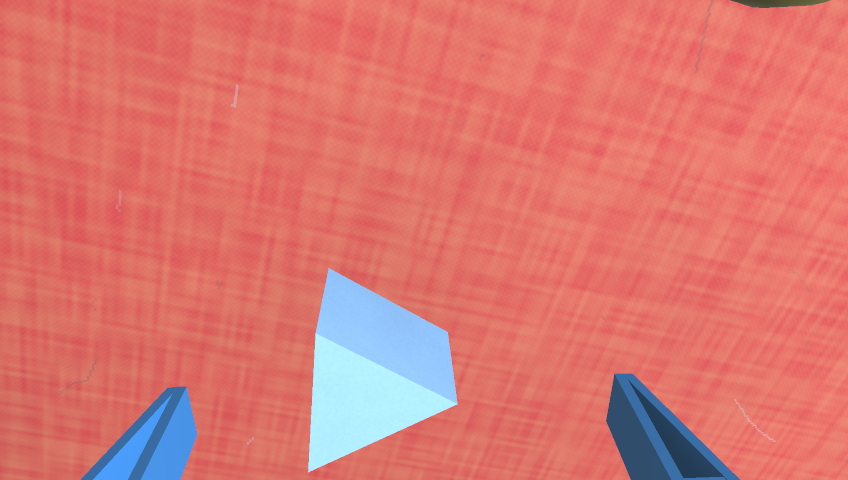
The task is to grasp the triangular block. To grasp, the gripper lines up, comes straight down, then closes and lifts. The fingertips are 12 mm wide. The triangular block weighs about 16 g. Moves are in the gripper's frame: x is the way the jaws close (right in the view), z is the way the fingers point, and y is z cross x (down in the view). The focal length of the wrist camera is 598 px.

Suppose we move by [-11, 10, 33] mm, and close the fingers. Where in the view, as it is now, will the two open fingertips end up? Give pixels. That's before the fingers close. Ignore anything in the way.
[195, 351] and [522, 342]

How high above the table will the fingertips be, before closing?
6 mm

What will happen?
It's held firmly, and lifts cleanly.

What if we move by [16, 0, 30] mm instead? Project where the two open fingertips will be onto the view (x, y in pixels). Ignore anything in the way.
[299, 321] and [637, 312]
